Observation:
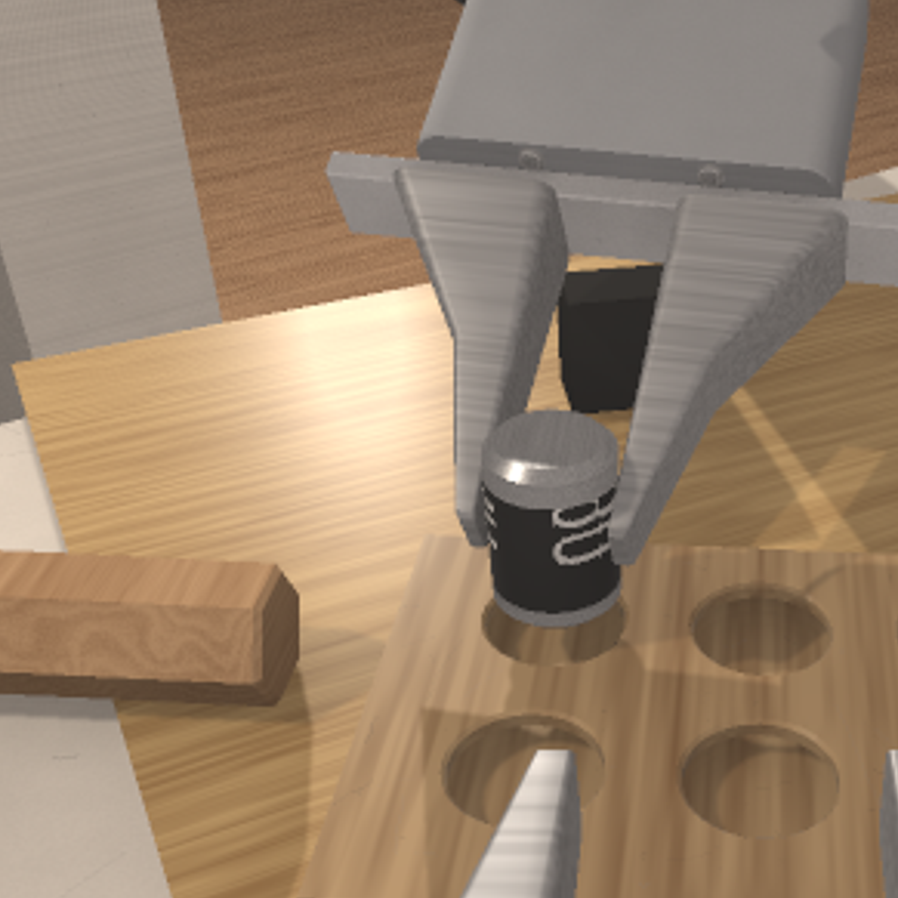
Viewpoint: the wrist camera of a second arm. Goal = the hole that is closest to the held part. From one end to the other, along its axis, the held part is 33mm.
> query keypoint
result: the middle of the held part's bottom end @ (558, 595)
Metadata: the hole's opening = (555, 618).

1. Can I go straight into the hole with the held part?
Yes. It's lined up and straight, so slide it straight in.

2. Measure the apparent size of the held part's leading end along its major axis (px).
105

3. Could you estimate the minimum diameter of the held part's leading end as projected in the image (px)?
64

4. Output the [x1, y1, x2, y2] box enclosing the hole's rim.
[485, 576, 625, 663]

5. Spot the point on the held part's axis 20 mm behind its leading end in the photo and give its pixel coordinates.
(552, 503)

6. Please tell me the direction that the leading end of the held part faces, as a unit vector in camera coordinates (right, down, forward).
[-0.03, 0.80, 0.60]

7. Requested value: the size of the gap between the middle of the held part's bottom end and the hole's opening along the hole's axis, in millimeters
4.9

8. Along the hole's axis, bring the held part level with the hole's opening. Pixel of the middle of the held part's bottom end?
(559, 616)

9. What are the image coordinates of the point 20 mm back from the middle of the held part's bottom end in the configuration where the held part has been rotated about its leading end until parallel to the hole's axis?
(553, 502)
